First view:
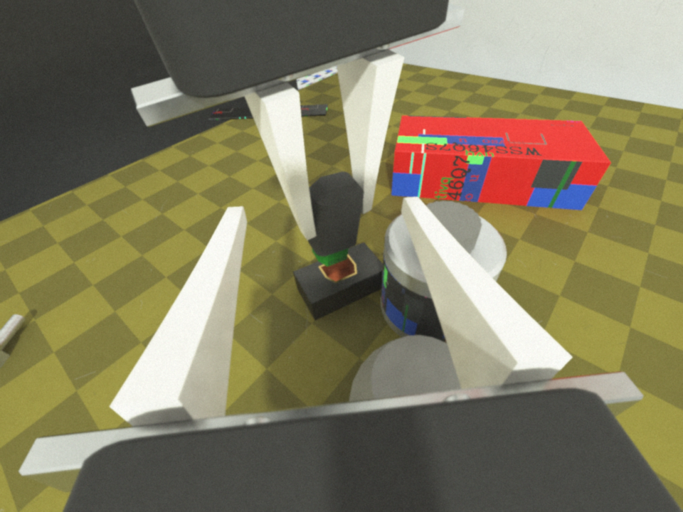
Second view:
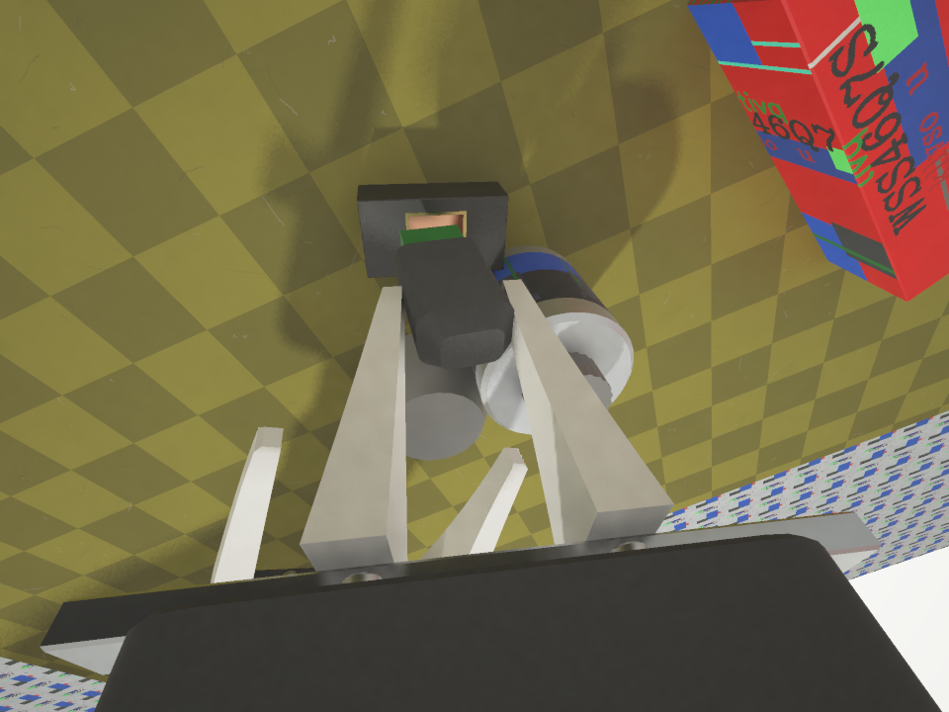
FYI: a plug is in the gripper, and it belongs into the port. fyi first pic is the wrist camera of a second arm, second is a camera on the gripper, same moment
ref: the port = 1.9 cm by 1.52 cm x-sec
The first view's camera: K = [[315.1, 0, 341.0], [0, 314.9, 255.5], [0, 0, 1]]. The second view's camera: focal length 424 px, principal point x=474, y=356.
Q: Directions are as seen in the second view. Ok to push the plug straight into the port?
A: No. Tilt the plug's back end 5° left and 6° towards the camera, pivoting on its tip. Shift the plug 3.4 mm right and 2.4 mm away from the camera. Then guide it straight in.
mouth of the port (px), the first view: x=339, y=269
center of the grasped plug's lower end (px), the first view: x=331, y=254
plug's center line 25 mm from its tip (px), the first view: x=333, y=223
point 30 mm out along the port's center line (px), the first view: x=336, y=233
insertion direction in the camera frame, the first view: [0.06, 0.69, 0.72]
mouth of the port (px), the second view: x=436, y=236
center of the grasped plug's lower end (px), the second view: x=429, y=248
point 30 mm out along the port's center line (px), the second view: x=447, y=274
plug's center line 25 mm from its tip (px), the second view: x=447, y=289
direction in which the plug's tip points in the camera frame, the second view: [-0.28, -0.66, 0.70]
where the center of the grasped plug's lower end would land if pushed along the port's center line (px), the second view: x=426, y=232
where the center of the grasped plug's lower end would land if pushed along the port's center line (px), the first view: x=333, y=269

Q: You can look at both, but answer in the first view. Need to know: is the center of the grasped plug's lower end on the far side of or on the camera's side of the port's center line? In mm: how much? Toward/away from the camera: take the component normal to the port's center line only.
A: 0.0 mm

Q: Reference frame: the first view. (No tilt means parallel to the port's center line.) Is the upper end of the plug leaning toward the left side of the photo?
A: No
